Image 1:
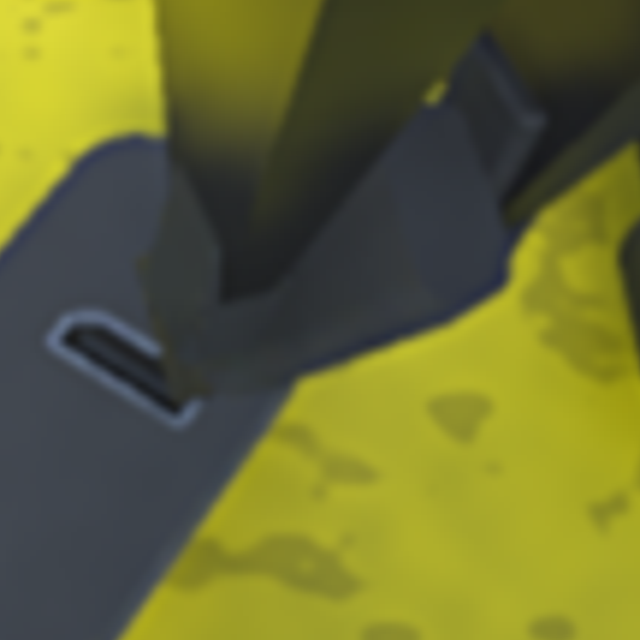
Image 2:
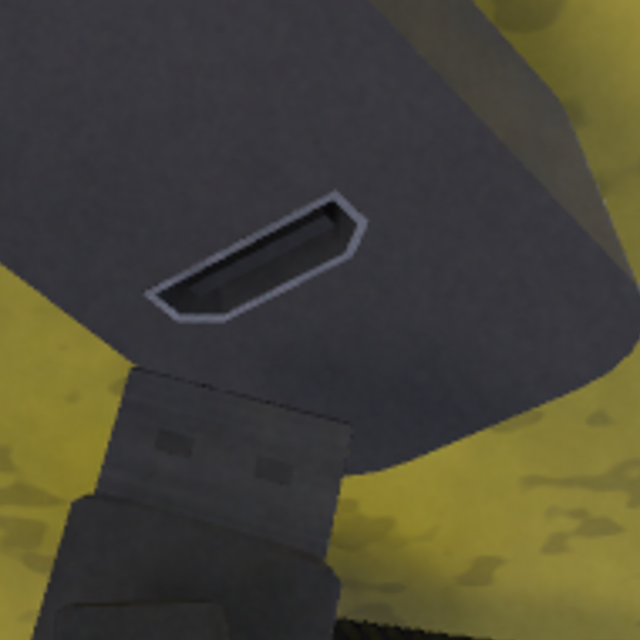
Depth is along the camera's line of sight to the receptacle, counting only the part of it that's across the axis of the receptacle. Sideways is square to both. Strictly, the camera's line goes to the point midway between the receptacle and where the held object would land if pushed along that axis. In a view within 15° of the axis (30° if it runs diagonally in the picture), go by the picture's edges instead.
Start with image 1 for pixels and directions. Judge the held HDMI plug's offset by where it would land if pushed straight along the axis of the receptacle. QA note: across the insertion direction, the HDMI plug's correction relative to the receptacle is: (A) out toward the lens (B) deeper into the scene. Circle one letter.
B
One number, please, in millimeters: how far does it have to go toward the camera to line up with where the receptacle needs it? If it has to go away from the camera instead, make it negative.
-1 mm
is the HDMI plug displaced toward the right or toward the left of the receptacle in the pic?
toward the right
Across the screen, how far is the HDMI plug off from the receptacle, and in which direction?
3 mm to the right
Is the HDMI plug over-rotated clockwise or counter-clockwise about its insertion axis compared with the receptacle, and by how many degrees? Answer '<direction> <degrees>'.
clockwise 36
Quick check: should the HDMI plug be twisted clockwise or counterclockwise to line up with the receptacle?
counterclockwise
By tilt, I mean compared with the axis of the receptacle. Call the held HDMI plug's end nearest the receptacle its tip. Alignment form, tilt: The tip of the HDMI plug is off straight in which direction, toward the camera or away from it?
The tip is off straight by 7° away from the camera.
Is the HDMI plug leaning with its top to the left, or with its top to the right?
Top to the right
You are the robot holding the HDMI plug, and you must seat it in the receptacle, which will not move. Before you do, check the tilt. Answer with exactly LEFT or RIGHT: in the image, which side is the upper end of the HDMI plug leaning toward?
RIGHT
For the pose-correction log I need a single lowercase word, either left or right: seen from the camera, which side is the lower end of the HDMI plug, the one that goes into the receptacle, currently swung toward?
left
